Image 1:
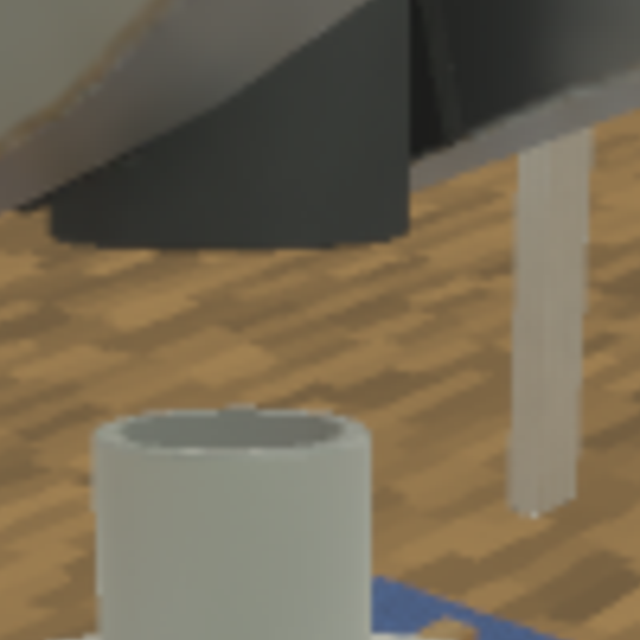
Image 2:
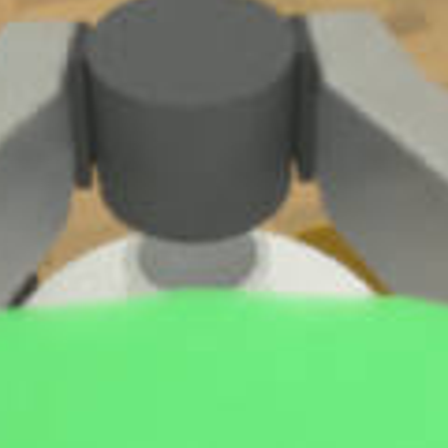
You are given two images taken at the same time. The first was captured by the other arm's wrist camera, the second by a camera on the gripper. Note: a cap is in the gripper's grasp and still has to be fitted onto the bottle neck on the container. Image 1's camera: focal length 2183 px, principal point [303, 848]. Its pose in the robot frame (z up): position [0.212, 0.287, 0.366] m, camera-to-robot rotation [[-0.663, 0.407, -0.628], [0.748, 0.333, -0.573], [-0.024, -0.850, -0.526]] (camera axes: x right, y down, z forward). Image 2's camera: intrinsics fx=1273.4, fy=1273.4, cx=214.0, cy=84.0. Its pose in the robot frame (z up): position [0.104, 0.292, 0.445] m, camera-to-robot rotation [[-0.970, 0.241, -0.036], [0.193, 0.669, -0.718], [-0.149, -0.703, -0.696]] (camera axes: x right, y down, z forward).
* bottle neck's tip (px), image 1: [231, 429]
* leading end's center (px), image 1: [228, 235]
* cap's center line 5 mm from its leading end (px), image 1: [227, 159]
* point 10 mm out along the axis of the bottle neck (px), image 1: [229, 285]
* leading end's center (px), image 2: [195, 178]
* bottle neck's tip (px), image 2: [197, 254]
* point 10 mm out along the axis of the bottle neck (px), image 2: [195, 198]
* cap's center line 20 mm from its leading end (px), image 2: [191, 51]
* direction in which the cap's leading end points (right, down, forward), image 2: [0.02, 0.80, 0.59]
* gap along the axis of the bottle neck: 13.4 mm
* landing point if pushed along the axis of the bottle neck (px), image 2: [197, 253]
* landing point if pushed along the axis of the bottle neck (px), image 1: [231, 429]
